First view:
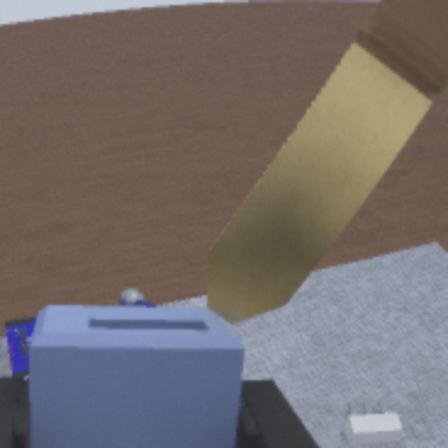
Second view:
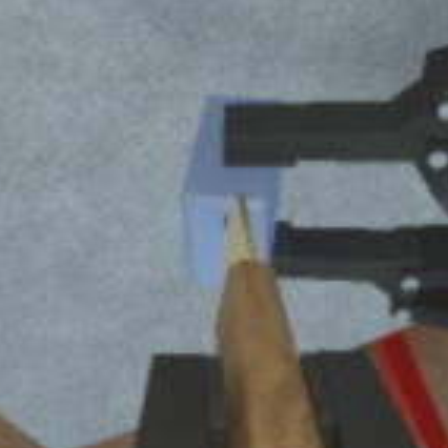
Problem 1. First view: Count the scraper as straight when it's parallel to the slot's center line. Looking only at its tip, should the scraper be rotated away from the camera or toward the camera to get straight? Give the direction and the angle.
Toward the camera, 7°
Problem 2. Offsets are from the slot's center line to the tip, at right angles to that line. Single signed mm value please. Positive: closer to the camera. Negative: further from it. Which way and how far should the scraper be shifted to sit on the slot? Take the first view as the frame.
3
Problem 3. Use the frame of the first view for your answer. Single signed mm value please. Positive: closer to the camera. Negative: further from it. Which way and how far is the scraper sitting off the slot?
-3
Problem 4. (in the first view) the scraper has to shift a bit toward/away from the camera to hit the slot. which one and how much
toward, 3 mm
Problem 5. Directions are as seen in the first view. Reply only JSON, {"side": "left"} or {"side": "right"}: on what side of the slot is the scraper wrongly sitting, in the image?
{"side": "right"}
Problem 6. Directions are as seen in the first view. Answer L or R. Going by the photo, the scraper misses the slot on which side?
R
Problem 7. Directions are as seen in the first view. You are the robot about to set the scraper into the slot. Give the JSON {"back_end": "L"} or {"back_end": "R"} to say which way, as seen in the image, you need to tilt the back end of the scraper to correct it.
{"back_end": "L"}
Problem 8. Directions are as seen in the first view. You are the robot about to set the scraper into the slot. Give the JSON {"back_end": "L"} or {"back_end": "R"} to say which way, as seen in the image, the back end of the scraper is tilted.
{"back_end": "R"}
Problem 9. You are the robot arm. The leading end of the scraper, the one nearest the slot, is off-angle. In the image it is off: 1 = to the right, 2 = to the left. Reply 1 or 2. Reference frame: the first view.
2
